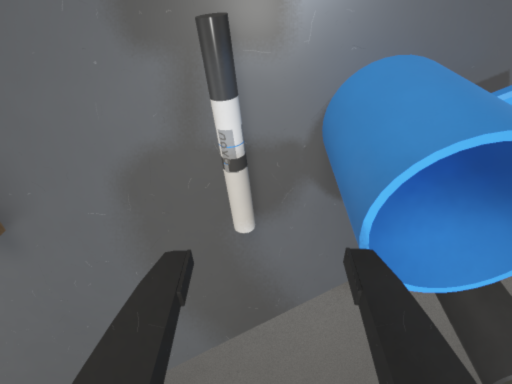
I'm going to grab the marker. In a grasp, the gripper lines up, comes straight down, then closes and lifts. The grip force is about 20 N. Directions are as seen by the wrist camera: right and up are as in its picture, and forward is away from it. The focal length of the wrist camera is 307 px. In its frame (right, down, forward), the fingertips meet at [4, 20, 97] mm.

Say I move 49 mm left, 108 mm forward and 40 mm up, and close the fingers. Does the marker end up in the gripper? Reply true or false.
false
